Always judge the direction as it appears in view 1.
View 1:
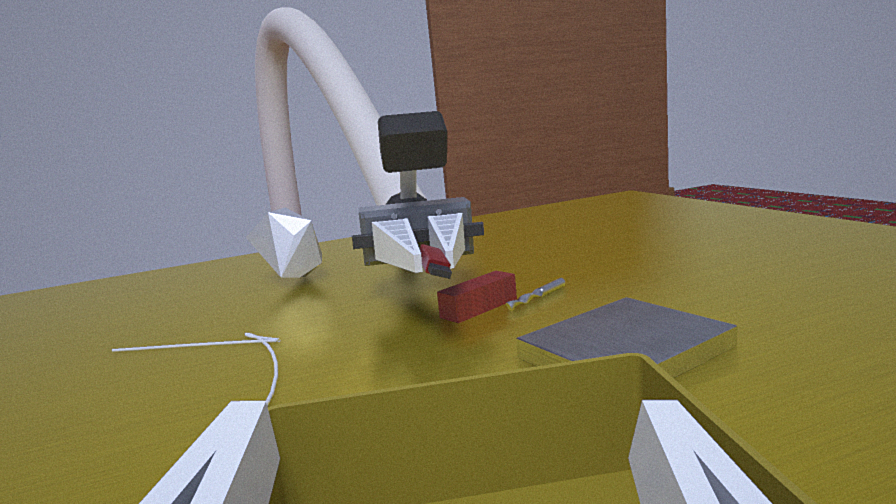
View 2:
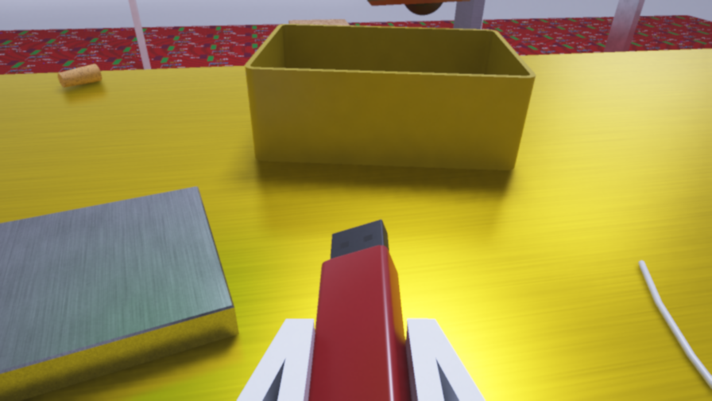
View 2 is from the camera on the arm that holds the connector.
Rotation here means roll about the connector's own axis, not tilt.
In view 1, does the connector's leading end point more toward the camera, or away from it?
toward
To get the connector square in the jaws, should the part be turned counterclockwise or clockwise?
counterclockwise
